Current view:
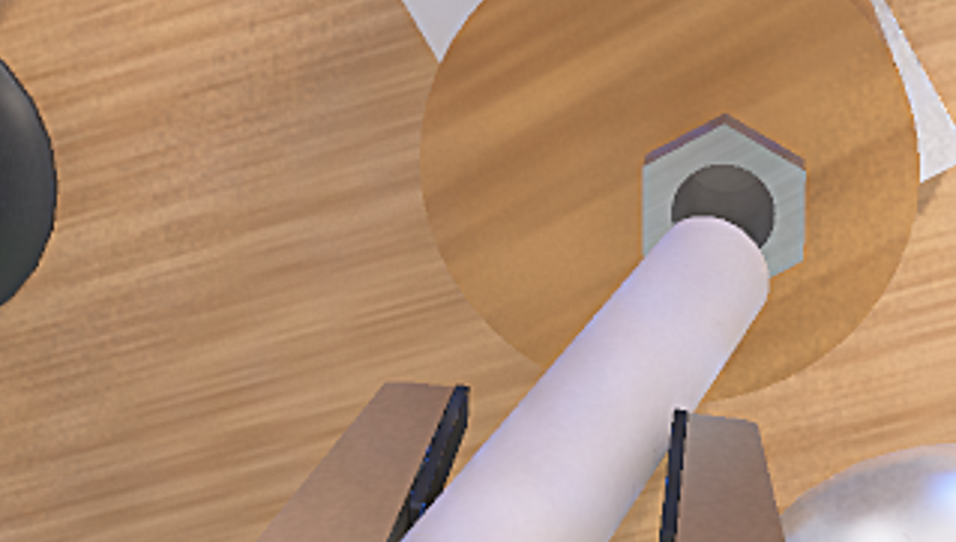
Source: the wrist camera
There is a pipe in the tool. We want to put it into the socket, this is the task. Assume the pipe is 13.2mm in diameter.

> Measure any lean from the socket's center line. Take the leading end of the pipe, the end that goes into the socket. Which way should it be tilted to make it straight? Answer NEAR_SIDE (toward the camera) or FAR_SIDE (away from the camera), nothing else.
FAR_SIDE
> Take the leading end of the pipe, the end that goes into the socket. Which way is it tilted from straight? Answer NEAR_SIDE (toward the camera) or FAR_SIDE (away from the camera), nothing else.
NEAR_SIDE
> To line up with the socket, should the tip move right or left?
right
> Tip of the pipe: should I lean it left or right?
Left.
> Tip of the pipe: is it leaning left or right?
Right.
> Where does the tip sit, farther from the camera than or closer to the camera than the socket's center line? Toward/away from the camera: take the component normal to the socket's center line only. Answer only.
closer
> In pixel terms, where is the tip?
(712, 271)
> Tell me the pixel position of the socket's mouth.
(723, 213)
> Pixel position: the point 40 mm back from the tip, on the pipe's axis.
(551, 484)
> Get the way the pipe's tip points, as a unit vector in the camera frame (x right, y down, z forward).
[0.39, -0.25, 0.89]
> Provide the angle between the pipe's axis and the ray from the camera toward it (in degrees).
34 degrees
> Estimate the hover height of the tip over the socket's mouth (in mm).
28.3 mm
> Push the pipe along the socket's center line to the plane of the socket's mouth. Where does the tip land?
(718, 184)
